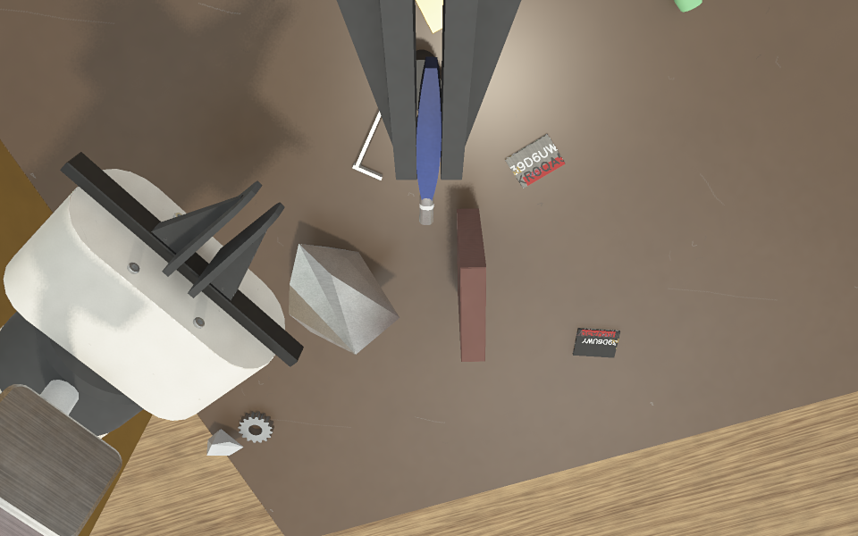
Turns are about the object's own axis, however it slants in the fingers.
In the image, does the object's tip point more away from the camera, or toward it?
Away
